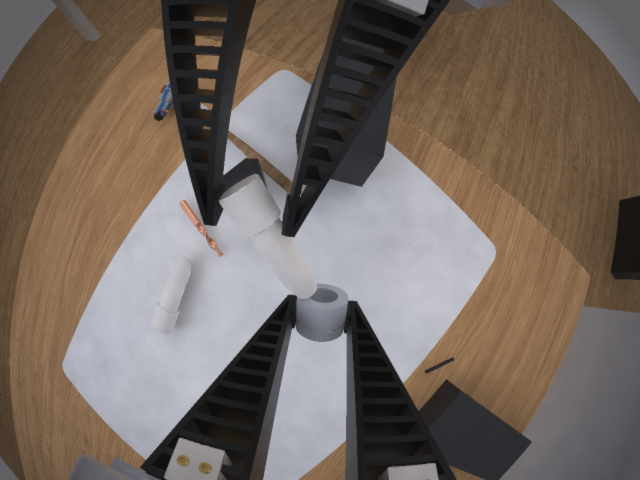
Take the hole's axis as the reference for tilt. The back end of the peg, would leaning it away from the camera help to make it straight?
Yes
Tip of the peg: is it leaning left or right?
Right.
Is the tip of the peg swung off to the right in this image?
Yes.
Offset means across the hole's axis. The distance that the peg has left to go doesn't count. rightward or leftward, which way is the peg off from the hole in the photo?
leftward
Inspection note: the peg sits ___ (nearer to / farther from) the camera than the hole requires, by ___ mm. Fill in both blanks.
Nearer to, 7.1 mm
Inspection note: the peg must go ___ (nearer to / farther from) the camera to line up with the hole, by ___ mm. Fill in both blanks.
Farther from, 7.1 mm
